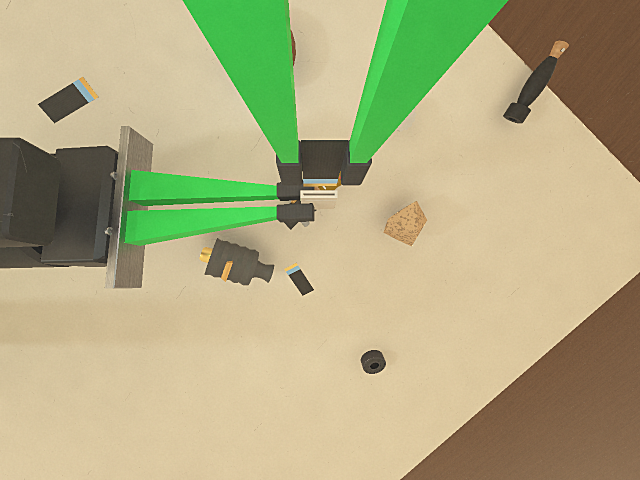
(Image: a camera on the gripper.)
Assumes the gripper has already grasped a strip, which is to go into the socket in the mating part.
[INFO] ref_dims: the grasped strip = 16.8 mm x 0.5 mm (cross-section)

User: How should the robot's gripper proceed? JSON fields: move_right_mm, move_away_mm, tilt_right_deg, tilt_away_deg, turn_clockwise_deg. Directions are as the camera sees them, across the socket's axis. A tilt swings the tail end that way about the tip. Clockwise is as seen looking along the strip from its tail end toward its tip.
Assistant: {"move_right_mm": 0.0, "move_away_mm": 0.0, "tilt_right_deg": 0, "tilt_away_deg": 0, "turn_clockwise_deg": 0}

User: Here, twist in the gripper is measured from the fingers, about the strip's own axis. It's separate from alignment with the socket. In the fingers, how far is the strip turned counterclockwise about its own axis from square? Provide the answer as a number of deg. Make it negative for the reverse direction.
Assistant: 0
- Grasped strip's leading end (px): (319, 185)
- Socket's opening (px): (318, 194)
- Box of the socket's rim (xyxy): [303, 193, 334, 195]
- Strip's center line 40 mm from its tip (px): (323, 149)
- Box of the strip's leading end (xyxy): [304, 185, 335, 186]
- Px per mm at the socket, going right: 1.8
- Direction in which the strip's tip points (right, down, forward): [-0.04, 0.16, 0.99]
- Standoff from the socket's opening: 1.37 cm
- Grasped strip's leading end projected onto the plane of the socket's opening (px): (318, 194)
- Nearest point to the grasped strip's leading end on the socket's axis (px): (319, 185)
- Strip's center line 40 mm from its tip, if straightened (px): (323, 149)
